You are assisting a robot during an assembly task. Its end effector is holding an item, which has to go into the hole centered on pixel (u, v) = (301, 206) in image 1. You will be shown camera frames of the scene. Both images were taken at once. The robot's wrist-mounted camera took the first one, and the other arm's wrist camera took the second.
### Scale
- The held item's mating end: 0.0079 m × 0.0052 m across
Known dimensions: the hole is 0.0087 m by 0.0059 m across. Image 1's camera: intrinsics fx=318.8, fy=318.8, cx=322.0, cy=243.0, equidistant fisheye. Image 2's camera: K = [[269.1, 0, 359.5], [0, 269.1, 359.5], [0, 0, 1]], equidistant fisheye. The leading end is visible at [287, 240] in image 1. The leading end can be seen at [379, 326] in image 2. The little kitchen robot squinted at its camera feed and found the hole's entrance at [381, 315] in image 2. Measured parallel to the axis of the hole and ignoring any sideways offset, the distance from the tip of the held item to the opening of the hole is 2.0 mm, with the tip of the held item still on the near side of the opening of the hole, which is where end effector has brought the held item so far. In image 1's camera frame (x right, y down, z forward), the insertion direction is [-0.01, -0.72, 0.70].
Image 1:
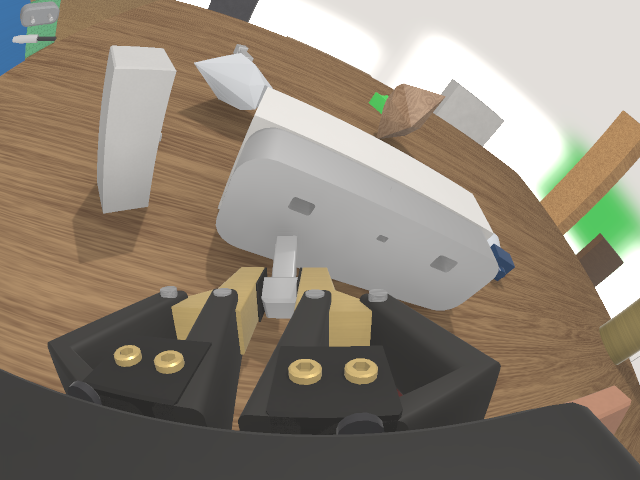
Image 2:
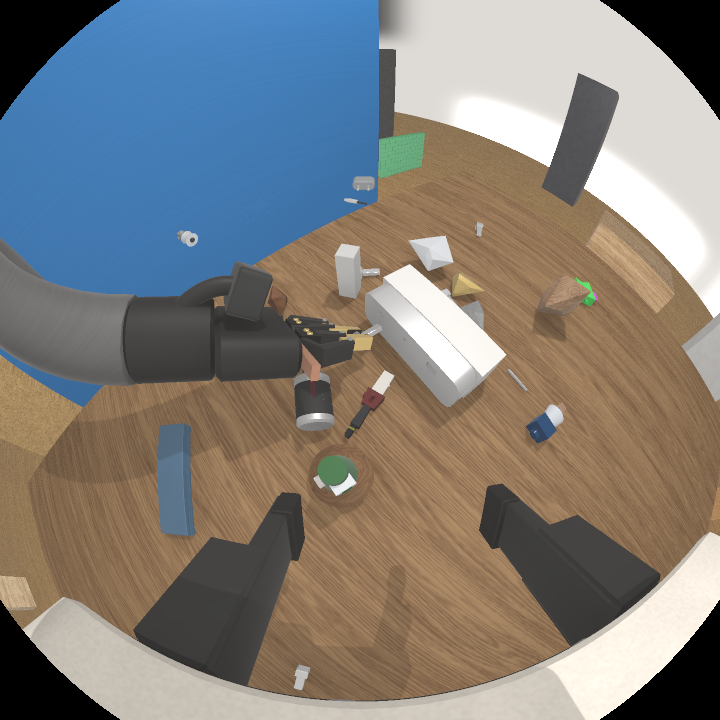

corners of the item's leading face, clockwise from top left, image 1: [276, 235], [297, 235], [298, 244], [277, 244]
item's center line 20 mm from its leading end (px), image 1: [283, 282]
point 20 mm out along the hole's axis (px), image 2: [364, 325]
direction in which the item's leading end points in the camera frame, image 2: [0.82, -0.52, 0.25]
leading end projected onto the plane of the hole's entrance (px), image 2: [381, 325]
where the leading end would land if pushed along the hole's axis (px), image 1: [287, 236]

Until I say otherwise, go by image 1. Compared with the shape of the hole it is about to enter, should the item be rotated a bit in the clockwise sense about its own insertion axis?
Yes

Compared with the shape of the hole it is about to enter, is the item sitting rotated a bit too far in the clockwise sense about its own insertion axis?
No

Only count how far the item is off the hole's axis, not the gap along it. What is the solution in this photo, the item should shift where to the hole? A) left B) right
B

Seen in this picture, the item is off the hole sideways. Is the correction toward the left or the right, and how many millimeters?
Toward the right, 4.1 mm

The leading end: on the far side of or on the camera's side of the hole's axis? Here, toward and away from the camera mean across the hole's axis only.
far side

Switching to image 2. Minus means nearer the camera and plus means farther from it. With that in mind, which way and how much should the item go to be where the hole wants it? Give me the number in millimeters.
-12.9 mm

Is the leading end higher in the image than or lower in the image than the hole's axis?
lower

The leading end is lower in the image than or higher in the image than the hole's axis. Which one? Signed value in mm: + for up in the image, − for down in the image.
-8.9
